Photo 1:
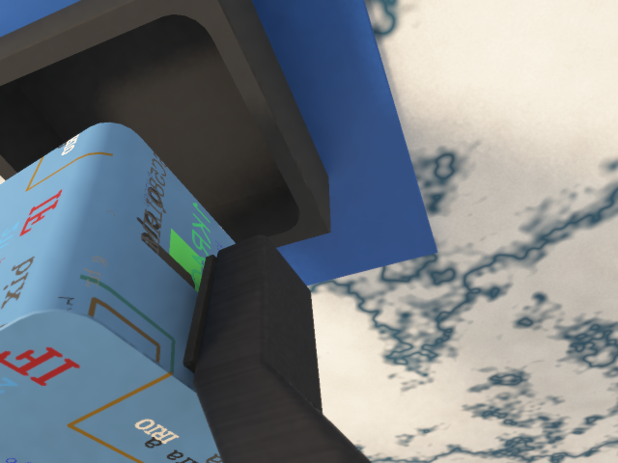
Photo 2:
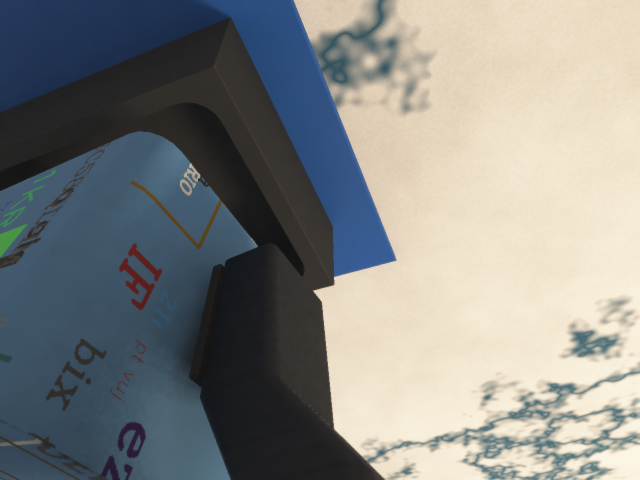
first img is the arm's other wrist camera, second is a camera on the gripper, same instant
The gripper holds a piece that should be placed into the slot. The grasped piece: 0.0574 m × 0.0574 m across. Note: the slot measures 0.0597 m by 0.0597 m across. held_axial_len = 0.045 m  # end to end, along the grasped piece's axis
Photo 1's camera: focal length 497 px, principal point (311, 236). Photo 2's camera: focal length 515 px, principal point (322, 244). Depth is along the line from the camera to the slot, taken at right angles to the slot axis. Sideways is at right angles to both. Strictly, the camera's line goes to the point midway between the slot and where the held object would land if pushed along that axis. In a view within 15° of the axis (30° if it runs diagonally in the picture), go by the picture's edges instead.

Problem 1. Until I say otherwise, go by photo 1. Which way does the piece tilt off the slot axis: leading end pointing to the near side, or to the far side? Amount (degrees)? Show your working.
If it were straight, the piece would be seen about 51° from end-on
It's seen about 44° from end-on
Its back end leans 51 - 44 = 7° to the near side, so its leading end points to the far side
Final answer: far side, 7°
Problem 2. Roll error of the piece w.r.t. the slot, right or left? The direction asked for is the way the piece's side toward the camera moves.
left
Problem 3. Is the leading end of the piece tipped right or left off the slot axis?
left
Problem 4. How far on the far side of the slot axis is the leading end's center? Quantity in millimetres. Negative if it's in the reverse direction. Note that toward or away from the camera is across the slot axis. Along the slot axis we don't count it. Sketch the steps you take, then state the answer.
Photo 1: leading end at (104, 281), slot at (147, 171)
Photo 2: leading end at (147, 279), slot at (160, 233)
Let g be the gap along the axis, d the offset away from photo 1's camera, and s the offset to the right in photo 1
s ≈ 0.6 mm
In photo 1 it looks 25.7 mm out along the axis: 0.63 g + 0.78 d = 25.7
In photo 2 it looks 9.7 mm out along the axis: 0.7 g - 0.71 d - 0.06 s = 9.7
Solving: g = 26.0 mm, d = 11.9 mm
Final answer: 11.9
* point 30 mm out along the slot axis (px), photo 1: (110, 259)
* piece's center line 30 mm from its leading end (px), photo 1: (79, 402)
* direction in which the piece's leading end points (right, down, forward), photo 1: [-0.17, -0.62, 0.77]
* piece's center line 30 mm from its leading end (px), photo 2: (73, 416)
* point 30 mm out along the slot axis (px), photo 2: (129, 327)
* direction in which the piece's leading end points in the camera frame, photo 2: [0.17, -0.71, 0.68]
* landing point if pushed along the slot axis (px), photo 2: (173, 200)
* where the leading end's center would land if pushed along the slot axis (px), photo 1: (136, 206)
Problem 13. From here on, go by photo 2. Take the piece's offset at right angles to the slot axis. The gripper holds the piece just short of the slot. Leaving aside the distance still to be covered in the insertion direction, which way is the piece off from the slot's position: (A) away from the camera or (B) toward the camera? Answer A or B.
B
